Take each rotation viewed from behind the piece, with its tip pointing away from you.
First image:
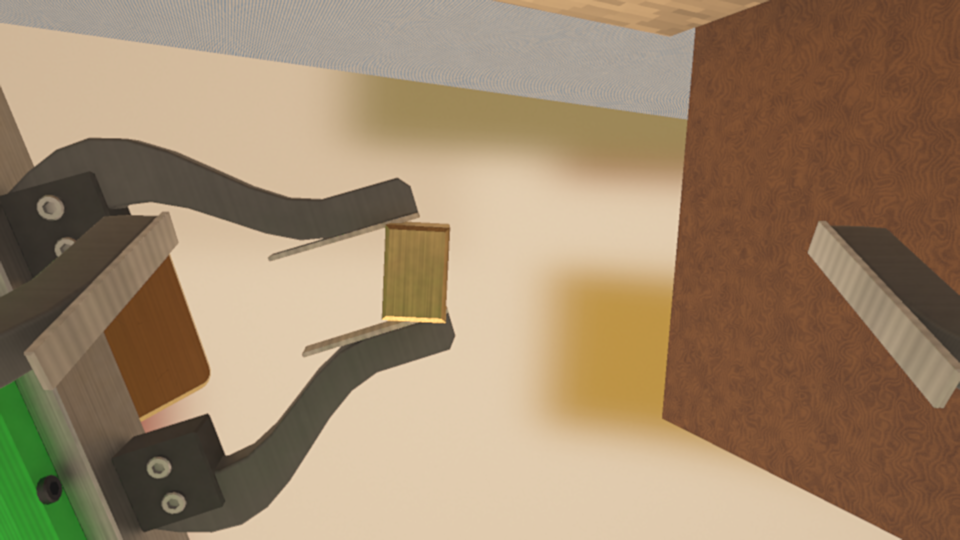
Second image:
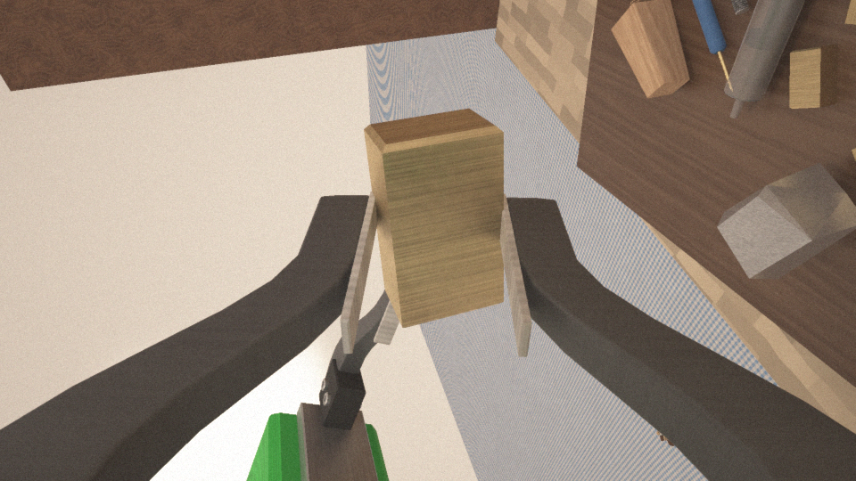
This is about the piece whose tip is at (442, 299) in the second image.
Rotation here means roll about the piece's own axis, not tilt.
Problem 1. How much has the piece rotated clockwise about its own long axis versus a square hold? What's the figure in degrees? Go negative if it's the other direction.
-19
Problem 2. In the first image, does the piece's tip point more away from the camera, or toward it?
Toward
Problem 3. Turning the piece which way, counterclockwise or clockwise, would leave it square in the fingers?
Clockwise
